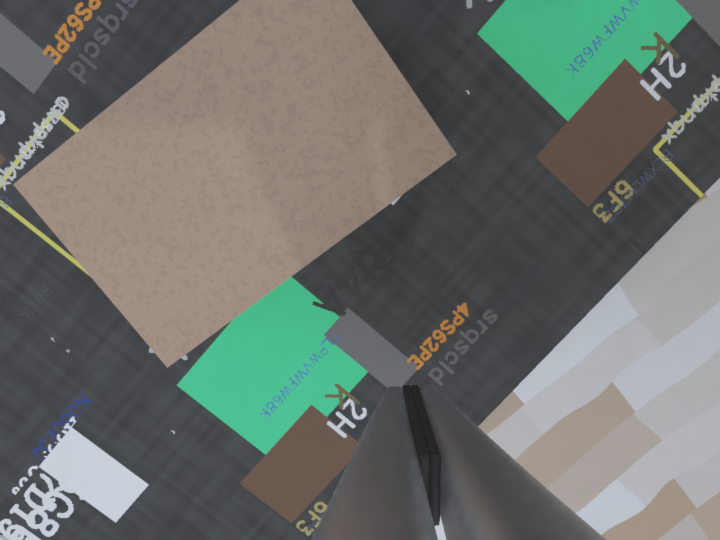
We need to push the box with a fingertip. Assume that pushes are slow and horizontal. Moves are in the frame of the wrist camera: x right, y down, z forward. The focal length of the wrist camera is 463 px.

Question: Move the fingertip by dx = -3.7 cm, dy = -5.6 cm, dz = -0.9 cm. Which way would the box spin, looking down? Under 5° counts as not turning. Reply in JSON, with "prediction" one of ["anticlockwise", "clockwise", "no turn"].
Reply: {"prediction": "no turn"}
